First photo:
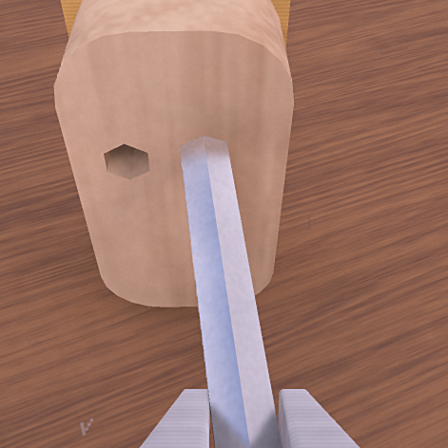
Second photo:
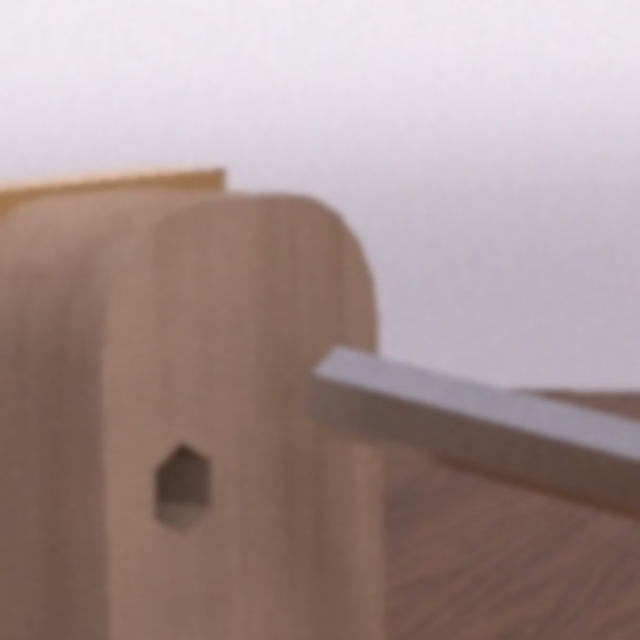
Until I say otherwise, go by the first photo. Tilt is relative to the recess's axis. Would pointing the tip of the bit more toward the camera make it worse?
Yes

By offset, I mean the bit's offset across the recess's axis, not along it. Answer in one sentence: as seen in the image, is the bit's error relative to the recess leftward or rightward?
Its error is rightward.

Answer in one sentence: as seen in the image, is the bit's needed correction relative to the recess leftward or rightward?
Its needed correction is leftward.

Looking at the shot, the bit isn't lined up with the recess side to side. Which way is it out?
Right

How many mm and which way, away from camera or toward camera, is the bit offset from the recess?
8.8 mm toward the camera.

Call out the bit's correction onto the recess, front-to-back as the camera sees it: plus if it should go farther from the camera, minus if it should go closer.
+8.8 mm

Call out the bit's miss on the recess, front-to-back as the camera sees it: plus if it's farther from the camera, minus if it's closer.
-8.8 mm

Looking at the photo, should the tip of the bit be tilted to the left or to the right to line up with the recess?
To the right.
